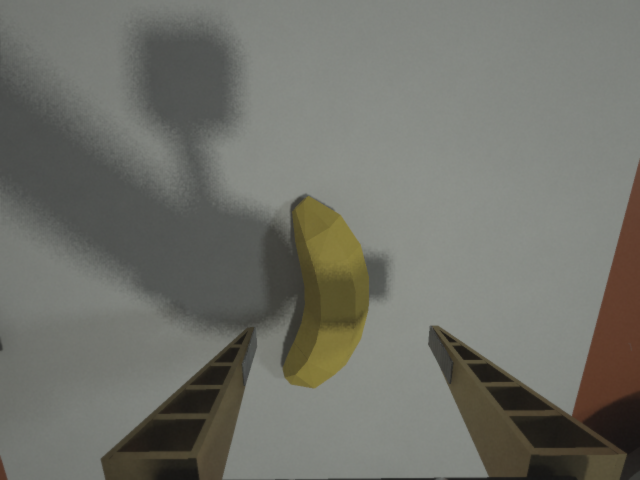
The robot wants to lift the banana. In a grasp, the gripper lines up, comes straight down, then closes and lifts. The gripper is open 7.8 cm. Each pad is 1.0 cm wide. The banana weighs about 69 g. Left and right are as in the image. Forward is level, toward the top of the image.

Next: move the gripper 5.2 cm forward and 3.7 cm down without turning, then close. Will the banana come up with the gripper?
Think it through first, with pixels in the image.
Open fingertips: (264, 208) and (416, 206)
Their height above the table: 1.3 cm
Way in: clear.
The fingers overlap it by 0.6 cm from their tips.
They meet a corner or a slope.
That's too steep for friction to hold.
Answer: No.

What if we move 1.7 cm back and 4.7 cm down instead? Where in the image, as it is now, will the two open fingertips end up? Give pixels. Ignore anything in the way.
(271, 318) and (402, 316)

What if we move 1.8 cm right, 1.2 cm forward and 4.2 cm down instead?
(299, 276) and (439, 275)

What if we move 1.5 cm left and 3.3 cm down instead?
(238, 304) and (382, 302)

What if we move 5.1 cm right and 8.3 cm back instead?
(363, 477) and (513, 475)

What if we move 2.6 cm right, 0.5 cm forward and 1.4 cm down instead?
(314, 312) and (473, 310)

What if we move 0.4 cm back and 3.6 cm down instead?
(268, 307) and (408, 306)

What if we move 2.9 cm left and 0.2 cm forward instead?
(191, 333) and (364, 331)
